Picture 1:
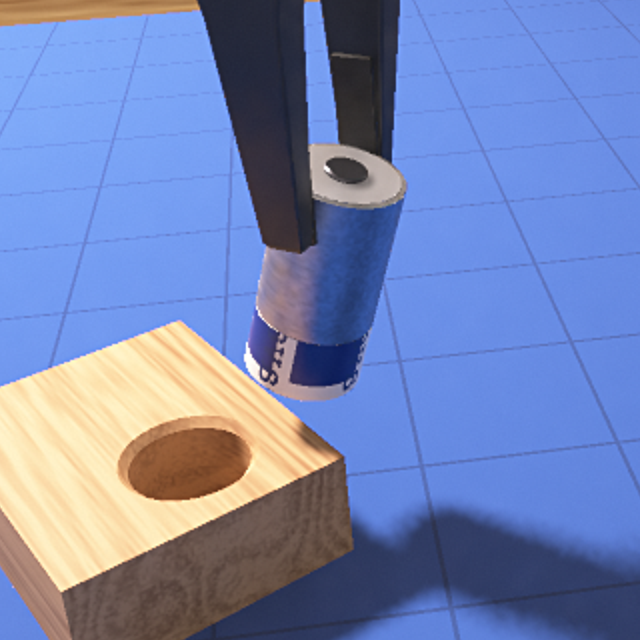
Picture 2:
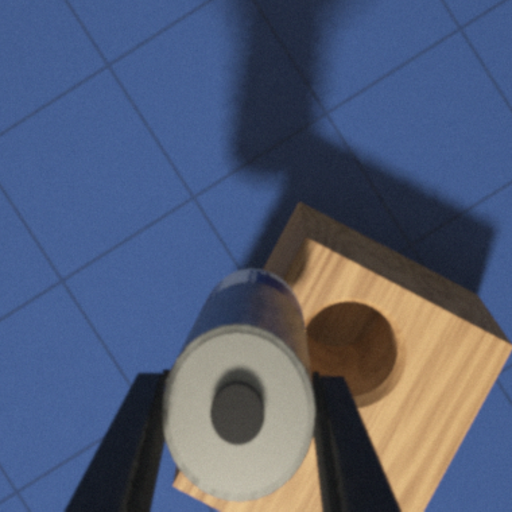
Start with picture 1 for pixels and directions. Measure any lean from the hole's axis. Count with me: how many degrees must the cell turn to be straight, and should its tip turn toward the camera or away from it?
8 degrees, toward the camera.
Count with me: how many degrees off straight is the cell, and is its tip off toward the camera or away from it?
8 degrees, away from the camera.
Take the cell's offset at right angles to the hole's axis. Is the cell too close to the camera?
No.
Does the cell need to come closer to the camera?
Yes.
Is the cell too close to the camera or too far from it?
Too far
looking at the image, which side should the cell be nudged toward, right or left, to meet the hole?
left
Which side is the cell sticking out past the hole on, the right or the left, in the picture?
right
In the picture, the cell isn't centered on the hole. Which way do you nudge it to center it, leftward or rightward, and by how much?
Leftward, 27.0 mm
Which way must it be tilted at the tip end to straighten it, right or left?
right
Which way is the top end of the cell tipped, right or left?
It's tipped right.
